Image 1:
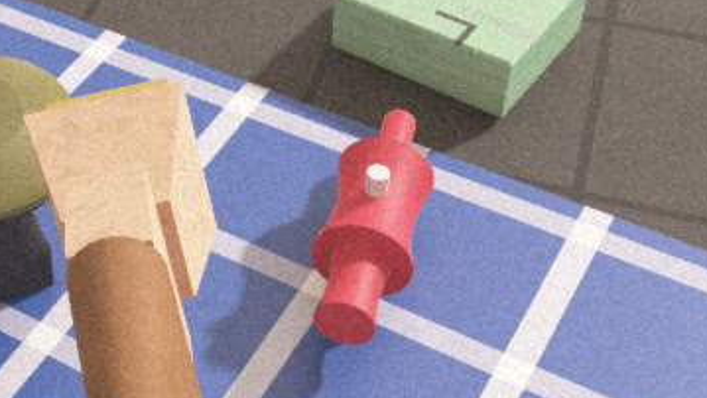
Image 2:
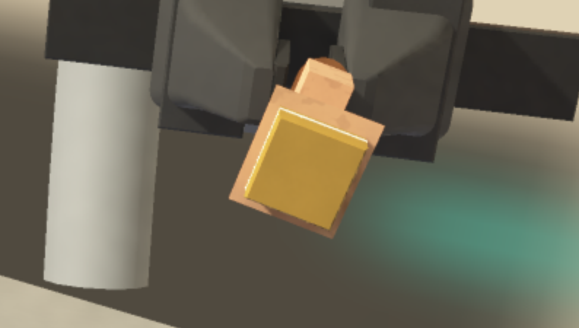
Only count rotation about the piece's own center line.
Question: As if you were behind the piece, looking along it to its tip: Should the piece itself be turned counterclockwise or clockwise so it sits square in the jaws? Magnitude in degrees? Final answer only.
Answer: Clockwise, 14.3°
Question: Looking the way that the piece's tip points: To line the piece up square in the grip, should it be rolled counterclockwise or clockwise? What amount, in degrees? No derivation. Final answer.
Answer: Clockwise, 14.3°
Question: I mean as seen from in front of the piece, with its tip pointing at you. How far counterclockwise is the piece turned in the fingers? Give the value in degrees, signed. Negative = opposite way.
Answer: -14.3
